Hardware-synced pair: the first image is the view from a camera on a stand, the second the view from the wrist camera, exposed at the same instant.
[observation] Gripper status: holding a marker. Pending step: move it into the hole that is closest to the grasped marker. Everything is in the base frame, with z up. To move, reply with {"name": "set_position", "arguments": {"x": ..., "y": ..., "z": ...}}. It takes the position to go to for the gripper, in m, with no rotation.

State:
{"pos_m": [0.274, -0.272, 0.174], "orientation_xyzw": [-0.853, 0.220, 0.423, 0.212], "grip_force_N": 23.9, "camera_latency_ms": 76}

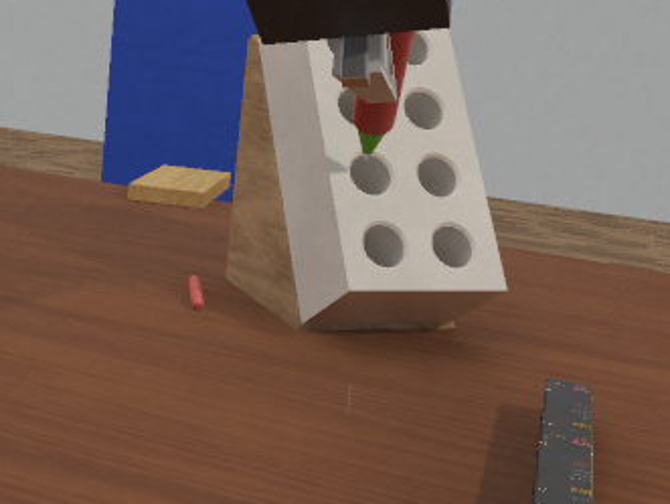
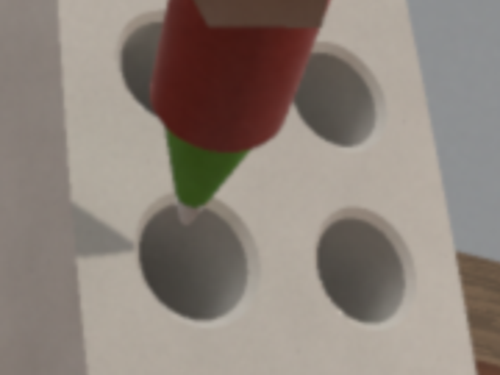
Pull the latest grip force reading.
23.9 N
